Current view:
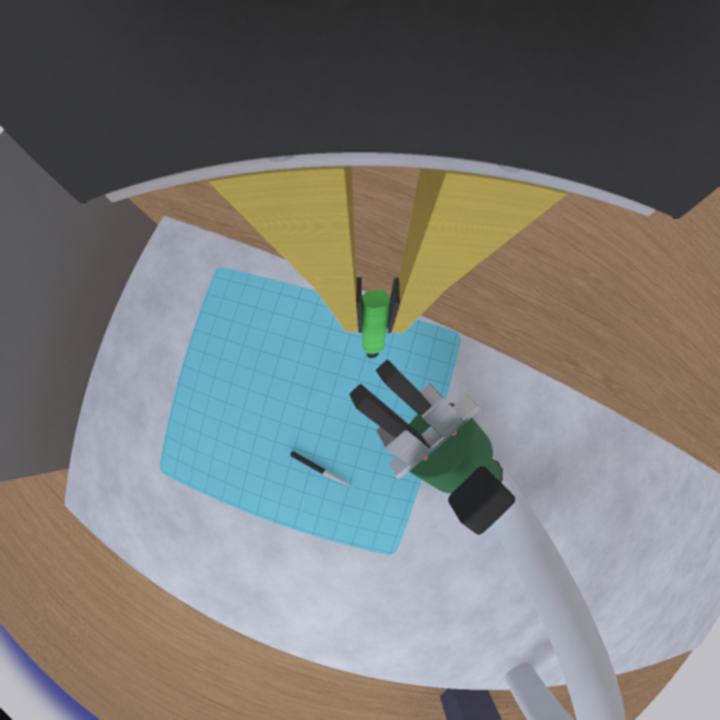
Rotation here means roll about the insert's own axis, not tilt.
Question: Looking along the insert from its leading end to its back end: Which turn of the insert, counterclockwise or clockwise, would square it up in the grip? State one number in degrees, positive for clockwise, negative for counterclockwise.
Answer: -12.4
